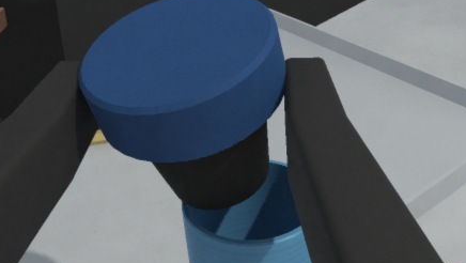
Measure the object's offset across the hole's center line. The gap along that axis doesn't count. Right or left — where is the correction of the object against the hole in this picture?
Right
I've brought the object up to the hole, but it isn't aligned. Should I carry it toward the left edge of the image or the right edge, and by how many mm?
The right edge, 7 mm
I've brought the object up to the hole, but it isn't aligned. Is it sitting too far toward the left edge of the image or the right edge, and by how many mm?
The left edge, 7 mm
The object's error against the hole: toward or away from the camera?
Away
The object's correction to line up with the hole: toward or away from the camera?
Toward
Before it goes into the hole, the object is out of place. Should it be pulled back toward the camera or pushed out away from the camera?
Pulled back
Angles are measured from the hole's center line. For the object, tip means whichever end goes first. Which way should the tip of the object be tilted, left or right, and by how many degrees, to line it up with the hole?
Left, 11 degrees
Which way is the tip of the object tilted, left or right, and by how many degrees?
Right, 11 degrees
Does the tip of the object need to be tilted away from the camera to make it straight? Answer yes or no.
no
